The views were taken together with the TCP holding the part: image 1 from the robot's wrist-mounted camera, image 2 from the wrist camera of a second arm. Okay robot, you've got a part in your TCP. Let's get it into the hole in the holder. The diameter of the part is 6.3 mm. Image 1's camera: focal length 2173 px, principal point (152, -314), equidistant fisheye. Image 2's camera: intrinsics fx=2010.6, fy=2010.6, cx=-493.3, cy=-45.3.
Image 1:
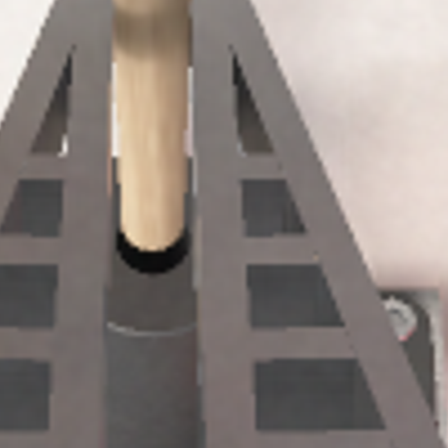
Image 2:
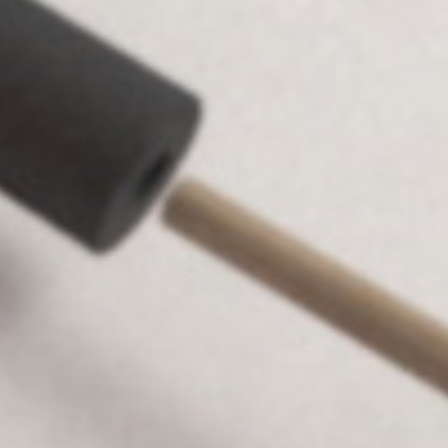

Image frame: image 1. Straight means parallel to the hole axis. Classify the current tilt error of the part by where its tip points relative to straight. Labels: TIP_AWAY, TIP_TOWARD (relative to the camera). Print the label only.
TIP_AWAY
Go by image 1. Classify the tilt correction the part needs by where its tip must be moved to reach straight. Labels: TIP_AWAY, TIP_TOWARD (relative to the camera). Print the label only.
TIP_TOWARD
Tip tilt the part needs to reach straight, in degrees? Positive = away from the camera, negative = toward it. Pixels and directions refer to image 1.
-2°
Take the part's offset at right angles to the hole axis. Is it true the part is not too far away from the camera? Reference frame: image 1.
No
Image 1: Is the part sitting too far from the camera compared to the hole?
Yes
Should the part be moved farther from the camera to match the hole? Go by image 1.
No
